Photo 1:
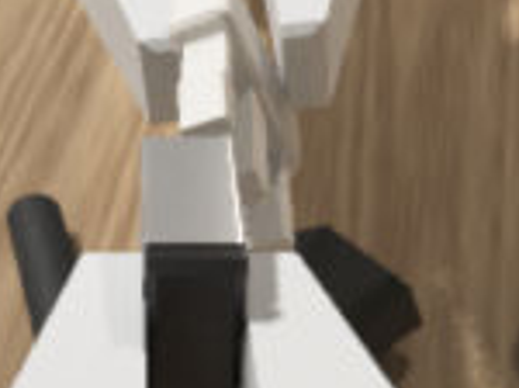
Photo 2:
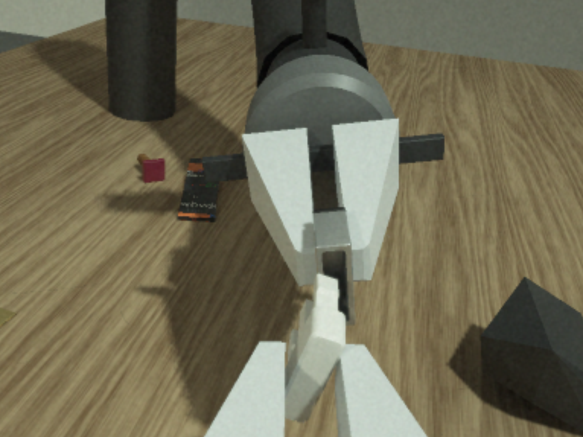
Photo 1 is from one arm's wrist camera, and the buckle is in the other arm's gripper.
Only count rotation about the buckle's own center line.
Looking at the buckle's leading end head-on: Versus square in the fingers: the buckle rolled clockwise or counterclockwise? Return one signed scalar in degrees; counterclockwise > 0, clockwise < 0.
17
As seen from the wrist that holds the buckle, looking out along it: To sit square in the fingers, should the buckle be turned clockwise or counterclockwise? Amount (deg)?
counterclockwise, 17°
